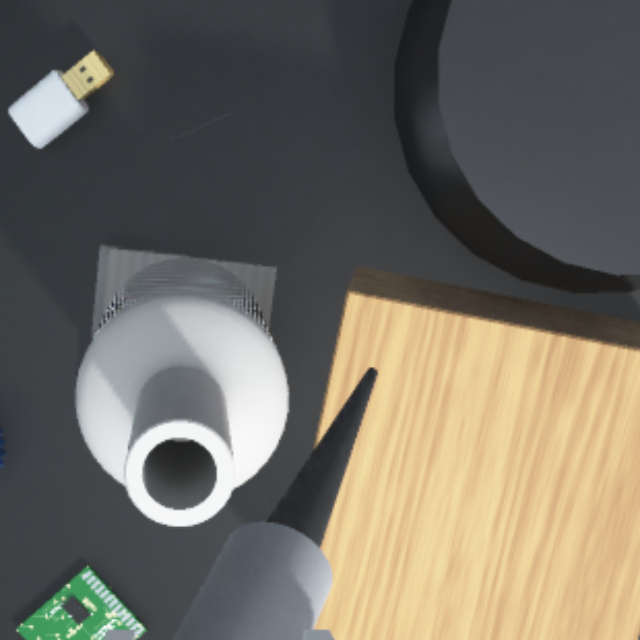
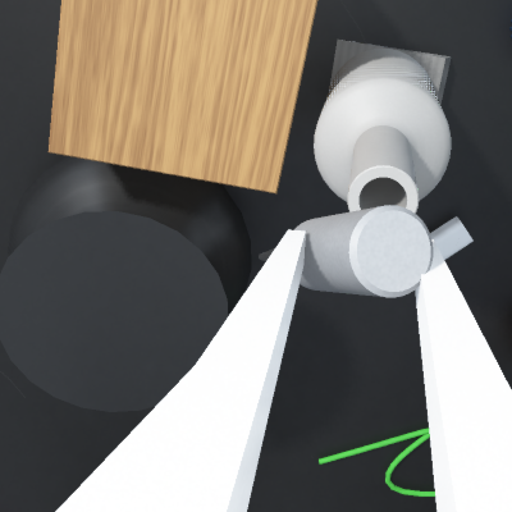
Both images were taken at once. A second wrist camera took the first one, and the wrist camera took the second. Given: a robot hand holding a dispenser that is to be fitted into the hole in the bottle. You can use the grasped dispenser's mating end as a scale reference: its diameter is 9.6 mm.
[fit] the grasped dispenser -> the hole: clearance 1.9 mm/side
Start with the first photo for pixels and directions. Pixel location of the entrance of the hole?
(179, 473)

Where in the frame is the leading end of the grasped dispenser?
(372, 372)

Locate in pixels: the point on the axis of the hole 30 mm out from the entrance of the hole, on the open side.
(177, 528)

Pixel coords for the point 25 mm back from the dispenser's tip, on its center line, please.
(330, 459)

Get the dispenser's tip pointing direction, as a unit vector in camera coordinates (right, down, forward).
[0.38, -0.56, 0.74]

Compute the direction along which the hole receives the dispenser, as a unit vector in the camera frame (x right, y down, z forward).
[0.00, -0.22, 0.98]

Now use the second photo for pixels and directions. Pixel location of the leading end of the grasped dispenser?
(261, 256)

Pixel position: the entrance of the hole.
(383, 200)

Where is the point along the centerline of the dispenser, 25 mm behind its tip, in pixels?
(286, 255)

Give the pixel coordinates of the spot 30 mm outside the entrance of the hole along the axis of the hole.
(383, 240)

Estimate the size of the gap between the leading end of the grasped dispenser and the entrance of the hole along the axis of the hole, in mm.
1.5

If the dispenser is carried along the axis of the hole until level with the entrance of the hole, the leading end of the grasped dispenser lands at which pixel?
(262, 254)

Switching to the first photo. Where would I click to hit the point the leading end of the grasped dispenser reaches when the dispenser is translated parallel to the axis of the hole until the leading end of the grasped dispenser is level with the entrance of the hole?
(371, 370)

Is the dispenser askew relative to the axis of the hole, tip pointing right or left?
Right

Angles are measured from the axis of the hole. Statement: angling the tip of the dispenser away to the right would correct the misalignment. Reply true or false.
false

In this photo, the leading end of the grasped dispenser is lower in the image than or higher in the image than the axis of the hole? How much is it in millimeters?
18.6 mm higher

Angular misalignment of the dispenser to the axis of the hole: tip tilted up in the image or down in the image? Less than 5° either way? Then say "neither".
Up

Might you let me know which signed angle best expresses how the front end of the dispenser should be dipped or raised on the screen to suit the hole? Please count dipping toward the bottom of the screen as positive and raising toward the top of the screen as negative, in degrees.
+23°
